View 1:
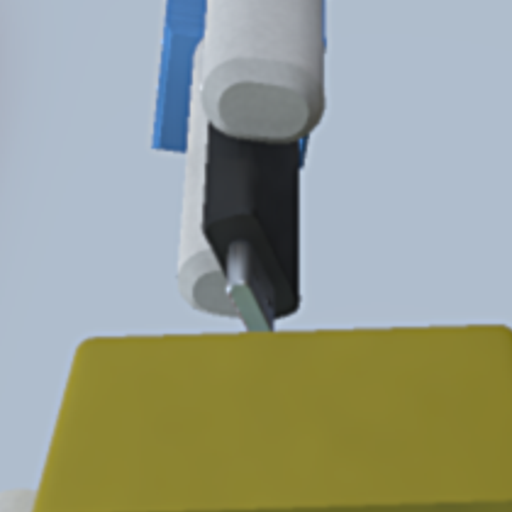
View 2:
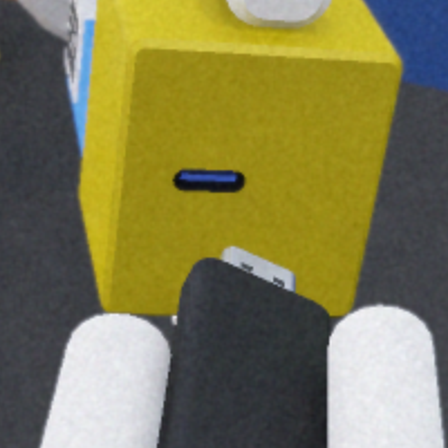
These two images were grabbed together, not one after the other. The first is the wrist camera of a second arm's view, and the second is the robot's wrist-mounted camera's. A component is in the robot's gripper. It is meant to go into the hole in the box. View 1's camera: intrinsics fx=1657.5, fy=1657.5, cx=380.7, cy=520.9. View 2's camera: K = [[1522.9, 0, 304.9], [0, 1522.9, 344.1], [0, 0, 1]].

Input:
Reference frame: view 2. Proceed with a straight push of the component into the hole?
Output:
Not yet. Swing the component's back end 12° to the right and 6° further from the camera, pivoting on its leading end. Turn it 18° anticlockwise, as seen from its back end. Move the component 1.9 mm to the left and 3.7 mm further from the camera. Then push it straight in.

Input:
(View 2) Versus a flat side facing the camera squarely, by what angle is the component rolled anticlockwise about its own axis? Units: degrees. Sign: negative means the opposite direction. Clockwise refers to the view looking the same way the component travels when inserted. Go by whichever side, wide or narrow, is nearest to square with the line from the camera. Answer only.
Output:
-23

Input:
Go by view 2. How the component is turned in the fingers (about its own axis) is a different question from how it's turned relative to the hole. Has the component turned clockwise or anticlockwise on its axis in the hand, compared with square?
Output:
Clockwise
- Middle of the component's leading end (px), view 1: x=250, y=313
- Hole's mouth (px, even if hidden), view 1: x=288, y=443
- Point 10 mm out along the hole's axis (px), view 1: x=290, y=388
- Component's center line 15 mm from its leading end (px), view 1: x=253, y=223
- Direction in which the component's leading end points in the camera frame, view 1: [0.04, 0.72, -0.69]
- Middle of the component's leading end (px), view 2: x=258, y=267
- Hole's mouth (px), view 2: x=209, y=181
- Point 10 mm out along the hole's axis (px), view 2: x=224, y=223
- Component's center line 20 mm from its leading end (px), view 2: x=250, y=376
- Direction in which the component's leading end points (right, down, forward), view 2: [0.01, -0.55, 0.84]
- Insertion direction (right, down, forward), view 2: [-0.22, -0.56, 0.80]
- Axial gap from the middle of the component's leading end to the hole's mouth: 26.3 mm
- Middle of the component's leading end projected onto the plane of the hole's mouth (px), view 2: x=215, y=149
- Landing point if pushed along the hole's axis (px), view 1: x=240, y=446
